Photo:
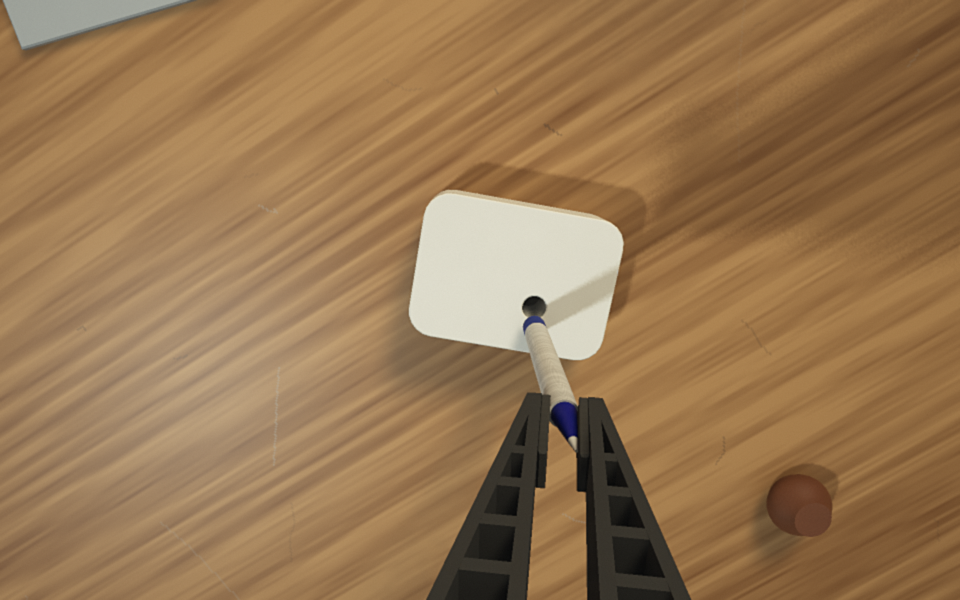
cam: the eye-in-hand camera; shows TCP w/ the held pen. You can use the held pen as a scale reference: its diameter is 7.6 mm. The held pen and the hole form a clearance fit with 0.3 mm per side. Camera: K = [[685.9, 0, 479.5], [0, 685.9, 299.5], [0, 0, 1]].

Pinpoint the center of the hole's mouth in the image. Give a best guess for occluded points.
(534,307)
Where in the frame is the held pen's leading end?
(533,325)
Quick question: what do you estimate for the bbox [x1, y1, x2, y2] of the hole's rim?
[522, 296, 546, 319]
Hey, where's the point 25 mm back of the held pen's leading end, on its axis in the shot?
(542,351)
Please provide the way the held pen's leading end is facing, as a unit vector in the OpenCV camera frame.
[-0.03, -0.27, 0.96]
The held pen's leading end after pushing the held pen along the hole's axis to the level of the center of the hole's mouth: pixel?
(533,324)
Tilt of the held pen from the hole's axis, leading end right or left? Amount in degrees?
1 degree left
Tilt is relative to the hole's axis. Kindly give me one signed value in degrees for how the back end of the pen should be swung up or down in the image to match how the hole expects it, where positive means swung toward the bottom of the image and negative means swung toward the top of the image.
-4°
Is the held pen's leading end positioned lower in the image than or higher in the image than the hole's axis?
Lower
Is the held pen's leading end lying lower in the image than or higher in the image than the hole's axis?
Lower
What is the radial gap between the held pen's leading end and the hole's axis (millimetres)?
6
